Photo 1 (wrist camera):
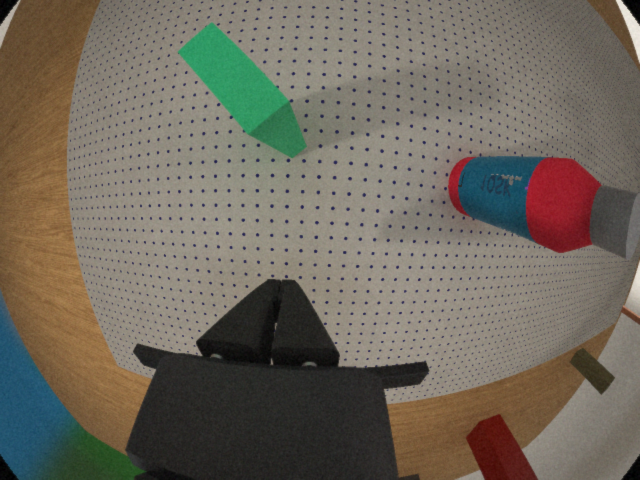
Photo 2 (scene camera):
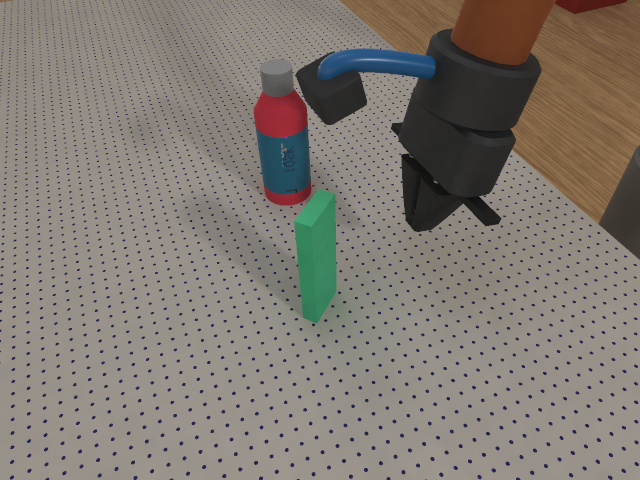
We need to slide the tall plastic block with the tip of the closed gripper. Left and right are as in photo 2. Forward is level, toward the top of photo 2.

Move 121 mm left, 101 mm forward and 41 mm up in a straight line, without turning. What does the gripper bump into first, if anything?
The bottle
